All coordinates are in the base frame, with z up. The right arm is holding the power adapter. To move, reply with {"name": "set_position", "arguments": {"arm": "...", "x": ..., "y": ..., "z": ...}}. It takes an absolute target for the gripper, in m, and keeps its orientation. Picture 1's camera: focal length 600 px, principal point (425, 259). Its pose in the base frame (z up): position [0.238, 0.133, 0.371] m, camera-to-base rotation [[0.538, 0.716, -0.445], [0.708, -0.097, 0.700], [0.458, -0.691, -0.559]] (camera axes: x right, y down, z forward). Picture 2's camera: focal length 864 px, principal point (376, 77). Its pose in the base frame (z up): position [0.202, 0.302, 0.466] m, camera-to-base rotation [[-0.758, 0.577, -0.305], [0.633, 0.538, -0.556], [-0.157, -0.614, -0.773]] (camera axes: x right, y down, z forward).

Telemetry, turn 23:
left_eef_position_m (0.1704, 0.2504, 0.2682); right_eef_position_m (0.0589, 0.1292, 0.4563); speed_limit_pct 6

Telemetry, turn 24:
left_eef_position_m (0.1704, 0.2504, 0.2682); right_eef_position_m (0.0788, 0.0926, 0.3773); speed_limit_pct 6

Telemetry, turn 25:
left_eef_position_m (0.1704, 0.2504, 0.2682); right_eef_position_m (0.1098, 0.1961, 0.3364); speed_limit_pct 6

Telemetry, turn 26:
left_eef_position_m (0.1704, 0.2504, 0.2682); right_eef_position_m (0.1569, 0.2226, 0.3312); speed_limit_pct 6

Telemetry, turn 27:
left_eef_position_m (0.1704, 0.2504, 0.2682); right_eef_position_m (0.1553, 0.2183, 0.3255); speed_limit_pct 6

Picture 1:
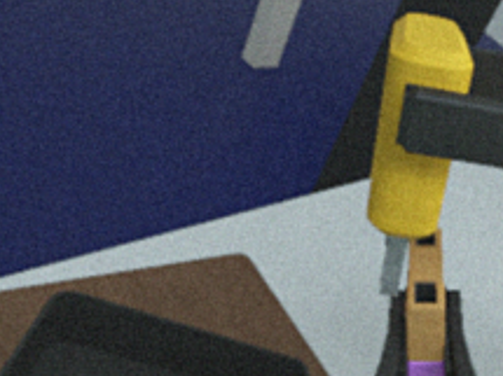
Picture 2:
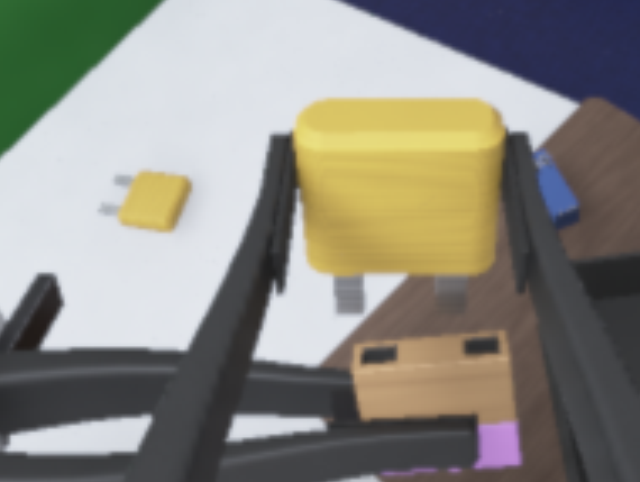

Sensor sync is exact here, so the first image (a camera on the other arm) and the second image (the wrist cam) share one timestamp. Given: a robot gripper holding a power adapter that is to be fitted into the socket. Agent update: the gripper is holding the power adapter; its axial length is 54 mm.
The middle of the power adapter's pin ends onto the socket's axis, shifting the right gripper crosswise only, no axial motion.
{"name": "set_position", "arguments": {"arm": "right", "x": 0.1552, "y": 0.2278, "z": 0.3292}}

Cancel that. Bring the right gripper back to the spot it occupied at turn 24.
{"name": "set_position", "arguments": {"arm": "right", "x": 0.0788, "y": 0.0926, "z": 0.3773}}
